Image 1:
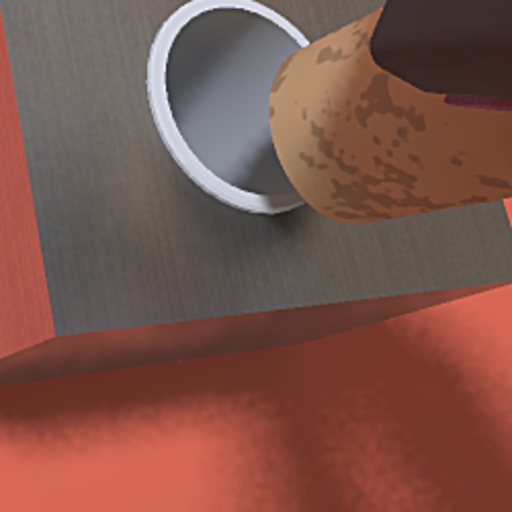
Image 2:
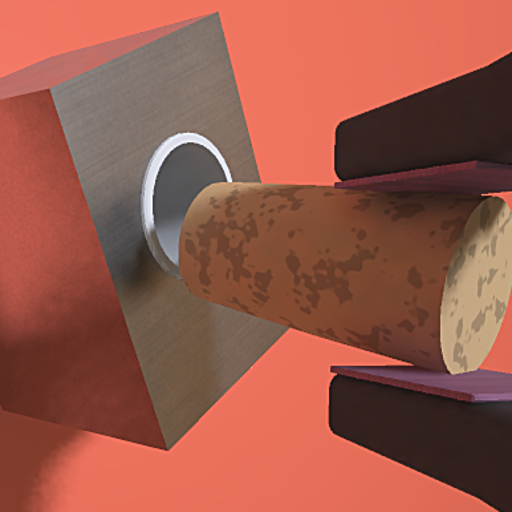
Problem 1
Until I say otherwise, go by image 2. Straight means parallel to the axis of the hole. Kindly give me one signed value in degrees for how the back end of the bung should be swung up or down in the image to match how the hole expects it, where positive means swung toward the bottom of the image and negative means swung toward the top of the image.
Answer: -9°
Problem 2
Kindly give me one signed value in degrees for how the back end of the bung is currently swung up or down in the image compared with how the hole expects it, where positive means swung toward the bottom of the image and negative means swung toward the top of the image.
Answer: +9°
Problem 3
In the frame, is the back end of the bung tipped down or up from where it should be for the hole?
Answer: down
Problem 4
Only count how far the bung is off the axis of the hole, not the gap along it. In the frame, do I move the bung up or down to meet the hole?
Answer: up
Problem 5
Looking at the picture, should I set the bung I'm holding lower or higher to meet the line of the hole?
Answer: higher
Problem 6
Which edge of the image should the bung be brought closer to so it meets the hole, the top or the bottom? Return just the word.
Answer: top
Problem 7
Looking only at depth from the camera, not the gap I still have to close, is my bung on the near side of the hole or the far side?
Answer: It's on the near side.
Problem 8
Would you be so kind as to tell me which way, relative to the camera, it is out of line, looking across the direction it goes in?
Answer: Toward the camera
